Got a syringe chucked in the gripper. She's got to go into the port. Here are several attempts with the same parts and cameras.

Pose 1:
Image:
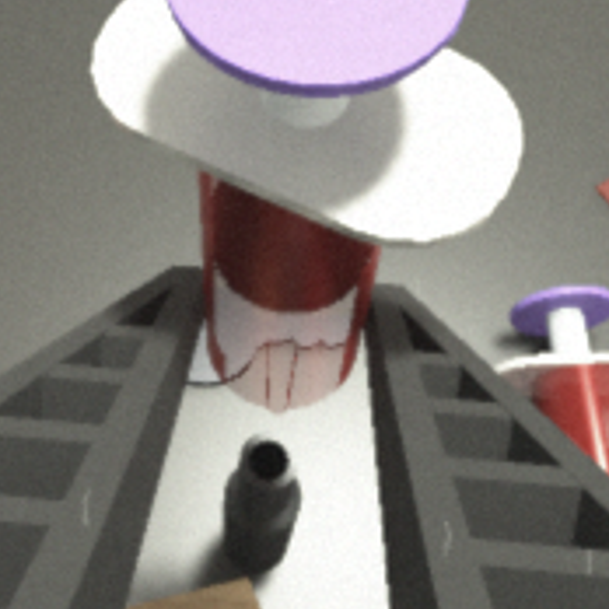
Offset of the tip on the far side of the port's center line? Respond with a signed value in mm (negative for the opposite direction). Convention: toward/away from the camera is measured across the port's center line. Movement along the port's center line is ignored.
2

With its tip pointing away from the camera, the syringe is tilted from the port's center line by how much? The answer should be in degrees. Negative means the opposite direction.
-3.2
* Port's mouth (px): (268, 460)

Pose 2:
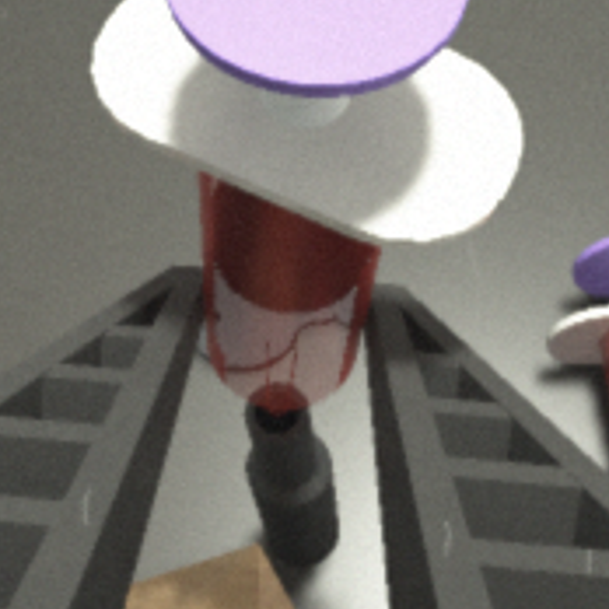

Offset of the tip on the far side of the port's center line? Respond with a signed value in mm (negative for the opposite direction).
1

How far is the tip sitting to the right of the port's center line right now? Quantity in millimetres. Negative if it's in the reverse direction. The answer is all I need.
0

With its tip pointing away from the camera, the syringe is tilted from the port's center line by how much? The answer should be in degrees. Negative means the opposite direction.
1.8
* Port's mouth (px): (276, 412)

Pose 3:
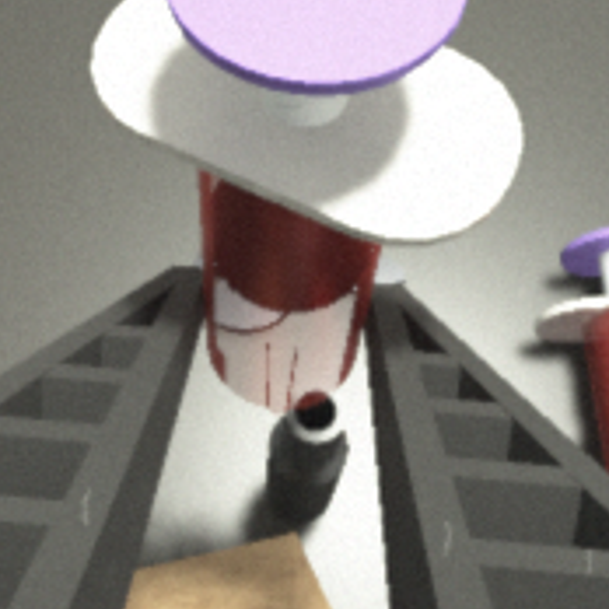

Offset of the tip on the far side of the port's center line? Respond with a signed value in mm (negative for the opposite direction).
-3

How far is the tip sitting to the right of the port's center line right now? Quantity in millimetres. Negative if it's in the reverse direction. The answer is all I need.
-6

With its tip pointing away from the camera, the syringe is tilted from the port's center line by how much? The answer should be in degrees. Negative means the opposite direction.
-6.9
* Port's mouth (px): (316, 411)

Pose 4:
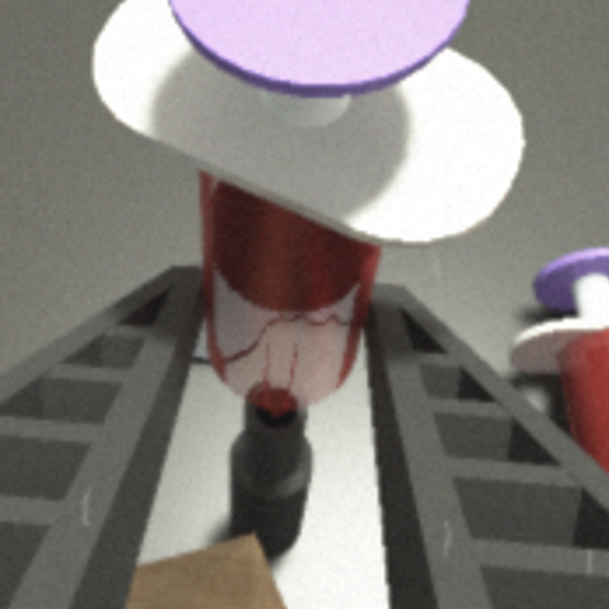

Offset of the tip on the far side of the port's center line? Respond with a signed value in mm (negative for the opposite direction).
-1

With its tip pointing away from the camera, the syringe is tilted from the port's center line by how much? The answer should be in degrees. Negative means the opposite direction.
0.0
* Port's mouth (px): (276, 407)
